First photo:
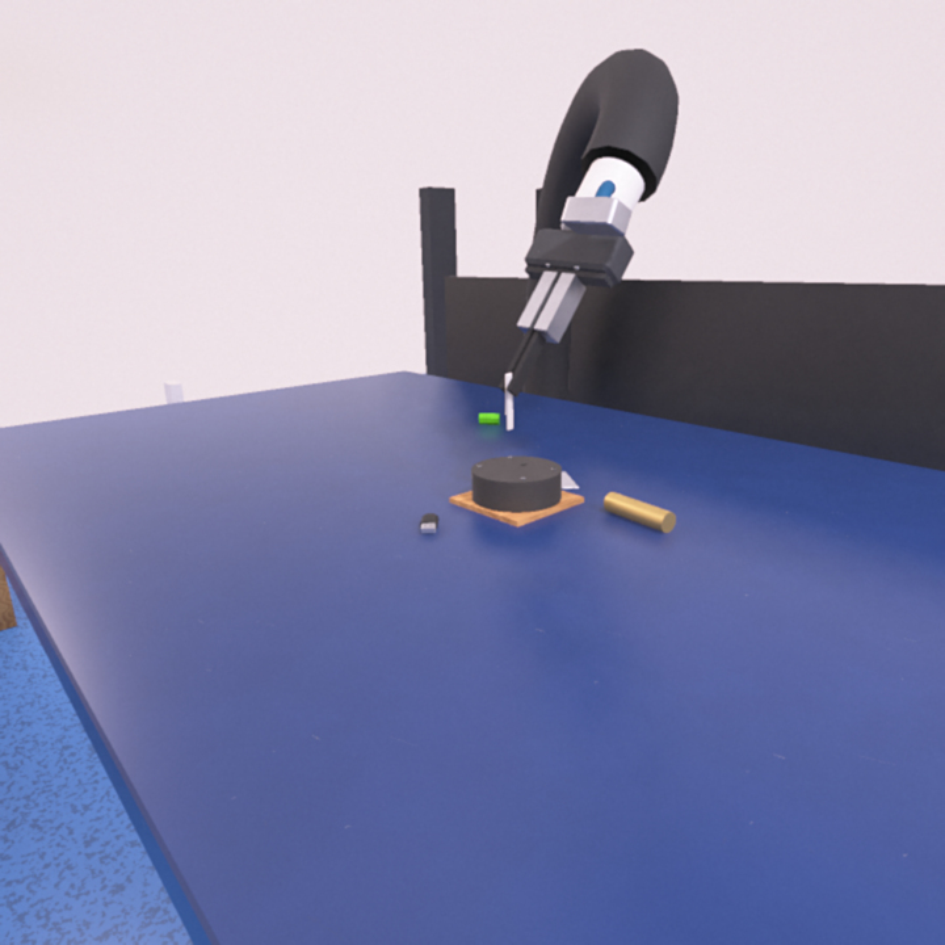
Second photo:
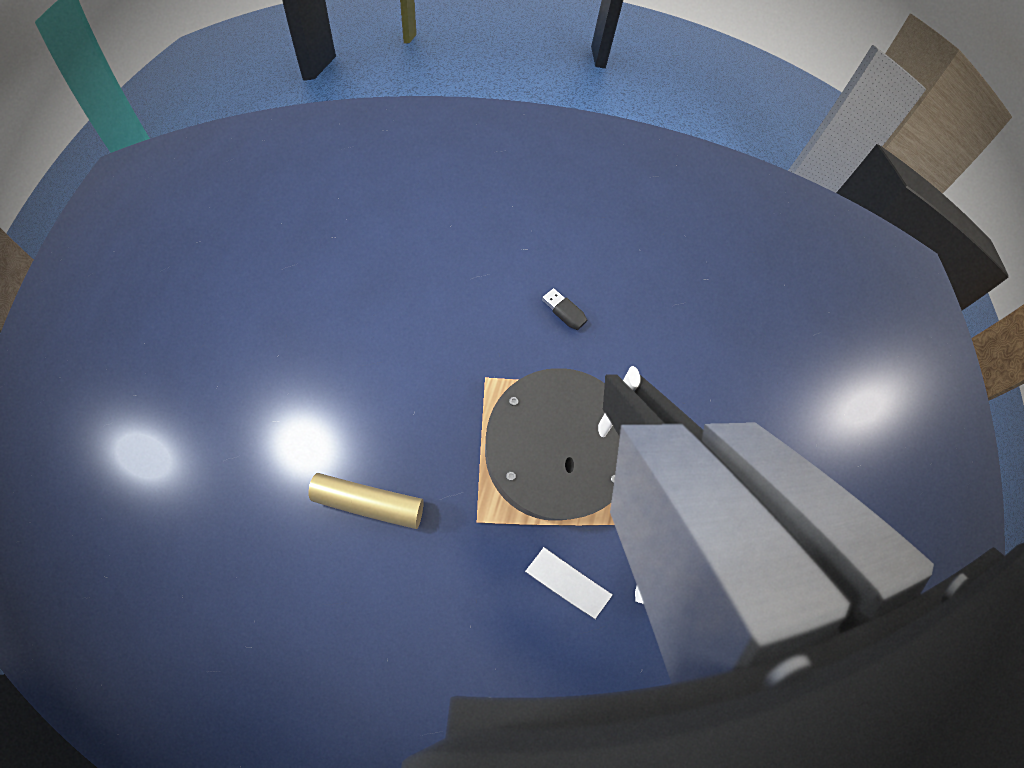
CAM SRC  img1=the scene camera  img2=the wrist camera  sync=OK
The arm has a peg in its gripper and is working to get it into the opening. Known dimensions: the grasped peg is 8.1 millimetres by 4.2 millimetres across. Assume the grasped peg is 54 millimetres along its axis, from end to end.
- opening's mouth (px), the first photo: [523, 464]
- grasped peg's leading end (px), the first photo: [509, 428]
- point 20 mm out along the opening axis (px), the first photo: [524, 445]
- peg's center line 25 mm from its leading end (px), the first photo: [509, 403]
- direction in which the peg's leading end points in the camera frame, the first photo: [0.04, 0.91, 0.41]
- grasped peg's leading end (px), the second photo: [602, 429]
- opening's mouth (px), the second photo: [569, 465]
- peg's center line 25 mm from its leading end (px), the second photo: [615, 408]
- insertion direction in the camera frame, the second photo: [-0.08, 0.35, 0.93]
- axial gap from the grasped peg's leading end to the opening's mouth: 37.1 mm
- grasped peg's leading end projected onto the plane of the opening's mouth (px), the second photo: [583, 445]
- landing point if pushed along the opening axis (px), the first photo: [510, 465]

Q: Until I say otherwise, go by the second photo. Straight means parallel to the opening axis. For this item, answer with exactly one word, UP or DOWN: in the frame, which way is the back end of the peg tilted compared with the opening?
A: UP

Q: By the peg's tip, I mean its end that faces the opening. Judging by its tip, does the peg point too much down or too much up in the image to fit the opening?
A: down

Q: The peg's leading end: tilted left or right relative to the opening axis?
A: right

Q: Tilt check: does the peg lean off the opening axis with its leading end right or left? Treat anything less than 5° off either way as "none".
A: none

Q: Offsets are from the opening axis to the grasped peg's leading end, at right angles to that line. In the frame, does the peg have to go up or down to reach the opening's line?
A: It has to go down in the frame.

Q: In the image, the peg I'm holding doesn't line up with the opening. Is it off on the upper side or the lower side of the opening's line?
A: upper

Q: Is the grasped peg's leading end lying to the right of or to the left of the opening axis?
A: right

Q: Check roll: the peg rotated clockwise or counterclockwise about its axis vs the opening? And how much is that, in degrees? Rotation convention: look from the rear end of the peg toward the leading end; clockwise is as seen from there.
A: 1.5° counterclockwise

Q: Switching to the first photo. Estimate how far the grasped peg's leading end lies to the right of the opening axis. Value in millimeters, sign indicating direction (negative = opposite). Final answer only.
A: -13.5
